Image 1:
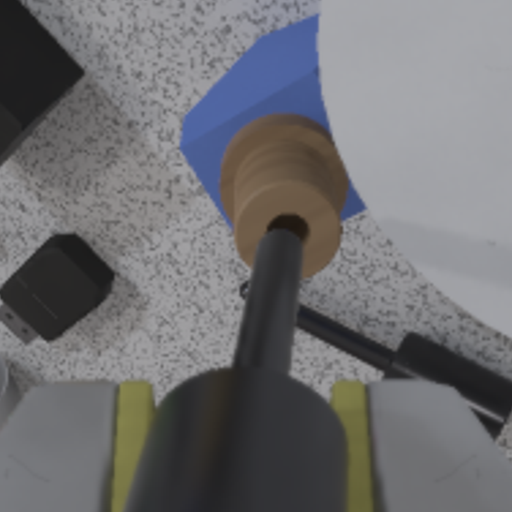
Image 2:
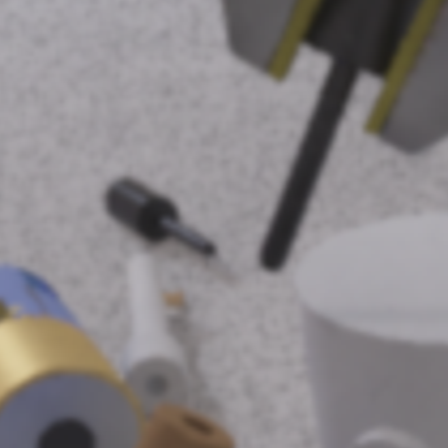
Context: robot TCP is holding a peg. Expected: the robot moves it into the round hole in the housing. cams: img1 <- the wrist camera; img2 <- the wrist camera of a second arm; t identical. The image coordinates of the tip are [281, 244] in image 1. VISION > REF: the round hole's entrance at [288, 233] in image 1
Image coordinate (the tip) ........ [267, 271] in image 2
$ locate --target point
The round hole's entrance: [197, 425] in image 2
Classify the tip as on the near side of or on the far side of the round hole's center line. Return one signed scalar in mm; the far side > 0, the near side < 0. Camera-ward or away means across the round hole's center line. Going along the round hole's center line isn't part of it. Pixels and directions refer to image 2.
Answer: +9.9

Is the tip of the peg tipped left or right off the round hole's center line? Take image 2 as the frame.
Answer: Right

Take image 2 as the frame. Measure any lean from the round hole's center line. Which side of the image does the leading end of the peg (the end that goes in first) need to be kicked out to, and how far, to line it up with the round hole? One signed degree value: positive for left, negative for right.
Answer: 6.0°

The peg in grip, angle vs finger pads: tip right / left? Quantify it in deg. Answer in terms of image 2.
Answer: 5.9° right
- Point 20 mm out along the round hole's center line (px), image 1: [294, 309]
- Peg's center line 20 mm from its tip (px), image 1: [264, 348]
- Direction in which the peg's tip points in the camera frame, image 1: [0.10, -0.57, 0.81]
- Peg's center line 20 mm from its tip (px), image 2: [313, 151]
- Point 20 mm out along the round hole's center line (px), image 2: [256, 310]
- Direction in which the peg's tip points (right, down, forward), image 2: [-0.39, 0.89, 0.22]
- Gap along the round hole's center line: 24.5 mm
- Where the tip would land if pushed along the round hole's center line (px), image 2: [198, 406]
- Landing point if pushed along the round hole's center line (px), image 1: [274, 158]

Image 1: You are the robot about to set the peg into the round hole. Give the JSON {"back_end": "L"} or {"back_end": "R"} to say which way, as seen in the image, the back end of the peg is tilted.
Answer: {"back_end": "L"}
